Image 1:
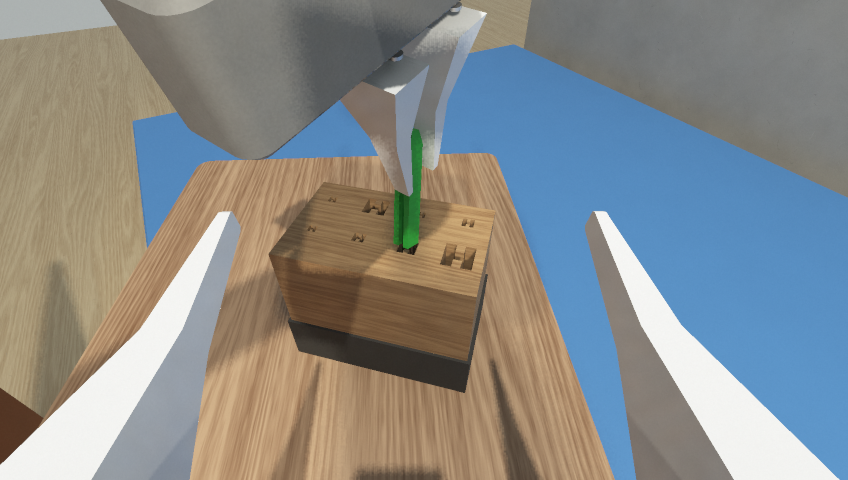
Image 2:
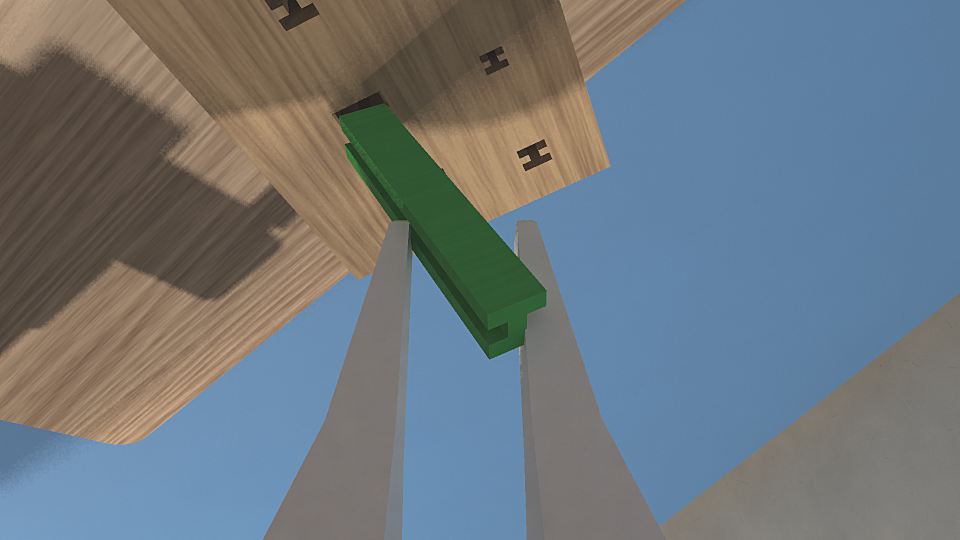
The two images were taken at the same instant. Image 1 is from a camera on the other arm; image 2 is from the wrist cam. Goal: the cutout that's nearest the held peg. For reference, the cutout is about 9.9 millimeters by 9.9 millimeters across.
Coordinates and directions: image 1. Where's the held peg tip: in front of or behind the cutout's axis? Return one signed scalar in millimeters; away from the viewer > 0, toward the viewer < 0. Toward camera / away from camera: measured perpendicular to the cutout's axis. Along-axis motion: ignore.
-1
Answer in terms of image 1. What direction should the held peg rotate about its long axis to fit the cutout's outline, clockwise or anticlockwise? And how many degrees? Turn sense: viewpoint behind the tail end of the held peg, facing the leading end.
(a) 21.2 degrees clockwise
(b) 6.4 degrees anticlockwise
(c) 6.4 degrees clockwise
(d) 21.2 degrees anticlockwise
d
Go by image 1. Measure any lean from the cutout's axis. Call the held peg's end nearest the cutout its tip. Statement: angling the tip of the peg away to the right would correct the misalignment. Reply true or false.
true
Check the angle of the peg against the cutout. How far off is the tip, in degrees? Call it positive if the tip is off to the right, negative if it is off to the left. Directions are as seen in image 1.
-3.0°
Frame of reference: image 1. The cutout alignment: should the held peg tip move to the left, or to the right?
right
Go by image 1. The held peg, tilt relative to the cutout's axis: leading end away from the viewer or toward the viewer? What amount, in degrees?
toward, 15.4 degrees
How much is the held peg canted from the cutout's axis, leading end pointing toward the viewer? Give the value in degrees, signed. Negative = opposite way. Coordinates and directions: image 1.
15.4
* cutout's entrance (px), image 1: (407, 246)
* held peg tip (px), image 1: (406, 243)
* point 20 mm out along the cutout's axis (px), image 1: (406, 218)
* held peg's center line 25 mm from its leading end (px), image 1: (407, 200)
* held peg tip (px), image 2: (365, 130)
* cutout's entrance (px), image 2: (368, 121)
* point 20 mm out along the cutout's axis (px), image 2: (383, 186)
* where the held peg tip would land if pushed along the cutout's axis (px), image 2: (363, 121)
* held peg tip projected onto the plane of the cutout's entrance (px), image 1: (406, 247)
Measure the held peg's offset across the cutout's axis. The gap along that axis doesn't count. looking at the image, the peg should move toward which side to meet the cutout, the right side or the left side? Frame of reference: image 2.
the right side
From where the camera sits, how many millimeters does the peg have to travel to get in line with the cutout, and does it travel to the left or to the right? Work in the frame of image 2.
1 mm, to the right
